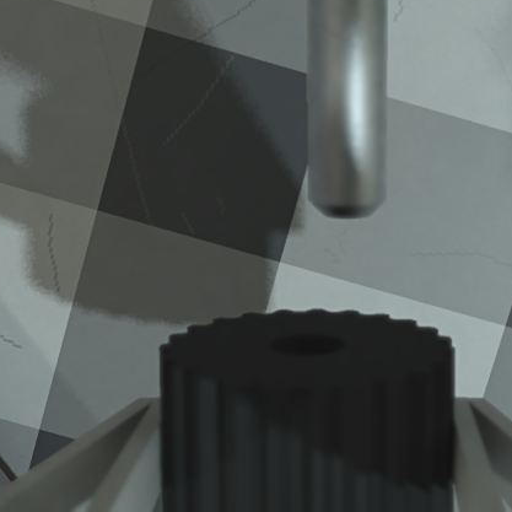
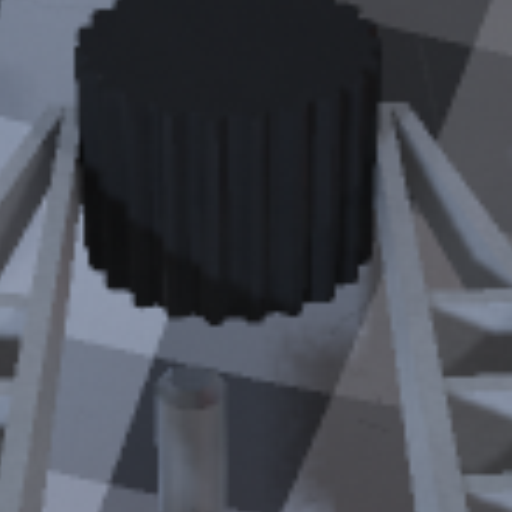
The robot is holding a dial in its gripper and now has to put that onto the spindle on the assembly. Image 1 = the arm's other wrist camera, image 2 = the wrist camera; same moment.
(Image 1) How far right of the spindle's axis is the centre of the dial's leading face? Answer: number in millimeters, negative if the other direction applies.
-3.0
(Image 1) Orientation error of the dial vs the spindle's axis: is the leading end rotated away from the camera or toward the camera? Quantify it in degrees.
Away, 1°
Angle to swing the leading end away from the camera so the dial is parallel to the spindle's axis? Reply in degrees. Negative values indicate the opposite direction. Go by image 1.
-1
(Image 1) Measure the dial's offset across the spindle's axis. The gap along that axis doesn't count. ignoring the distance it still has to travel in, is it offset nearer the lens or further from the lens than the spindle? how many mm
further from the lens, 4.4 mm
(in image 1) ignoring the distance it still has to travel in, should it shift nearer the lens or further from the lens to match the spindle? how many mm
nearer the lens, 4.4 mm
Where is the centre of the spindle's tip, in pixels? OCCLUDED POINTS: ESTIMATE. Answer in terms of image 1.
[347, 214]
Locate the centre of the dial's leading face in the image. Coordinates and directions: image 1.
[307, 344]
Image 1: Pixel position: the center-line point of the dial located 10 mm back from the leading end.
[308, 468]
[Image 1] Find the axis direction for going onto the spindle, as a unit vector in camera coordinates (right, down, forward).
[0.00, -0.99, -0.13]
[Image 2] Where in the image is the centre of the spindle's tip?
[190, 377]
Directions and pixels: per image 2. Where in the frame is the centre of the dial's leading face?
[229, 237]
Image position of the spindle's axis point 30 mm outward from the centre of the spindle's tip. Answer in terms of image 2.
[184, 55]
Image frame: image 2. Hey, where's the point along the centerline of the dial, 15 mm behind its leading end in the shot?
[228, 75]
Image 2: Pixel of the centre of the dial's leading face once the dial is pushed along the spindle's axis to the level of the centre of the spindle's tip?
[229, 345]
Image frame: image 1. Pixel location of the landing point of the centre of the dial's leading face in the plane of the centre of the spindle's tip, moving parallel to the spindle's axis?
[306, 204]
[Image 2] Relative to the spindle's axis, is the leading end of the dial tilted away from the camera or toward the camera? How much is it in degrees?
Away, 1°
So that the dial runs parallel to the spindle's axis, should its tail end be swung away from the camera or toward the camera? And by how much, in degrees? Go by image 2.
Away, 1°
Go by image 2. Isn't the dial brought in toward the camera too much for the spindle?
No
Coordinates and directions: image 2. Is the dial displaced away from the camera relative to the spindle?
Yes
